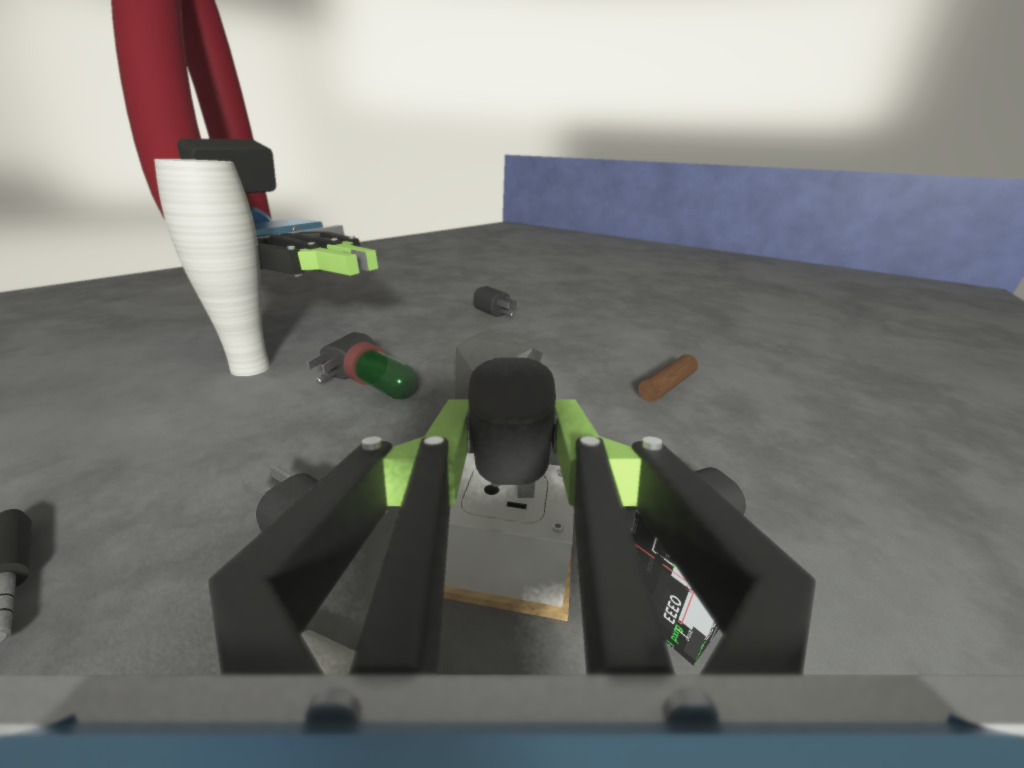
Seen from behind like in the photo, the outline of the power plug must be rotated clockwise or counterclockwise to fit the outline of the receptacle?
clockwise
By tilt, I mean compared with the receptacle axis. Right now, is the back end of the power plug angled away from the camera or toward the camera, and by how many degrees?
Toward the camera, 17 degrees
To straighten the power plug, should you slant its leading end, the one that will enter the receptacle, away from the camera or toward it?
toward
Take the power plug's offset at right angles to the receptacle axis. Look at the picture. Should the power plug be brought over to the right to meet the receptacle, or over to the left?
left
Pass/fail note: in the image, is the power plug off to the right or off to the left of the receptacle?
Off to the right
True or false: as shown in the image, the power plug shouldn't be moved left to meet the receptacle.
False
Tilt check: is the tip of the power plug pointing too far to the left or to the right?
right
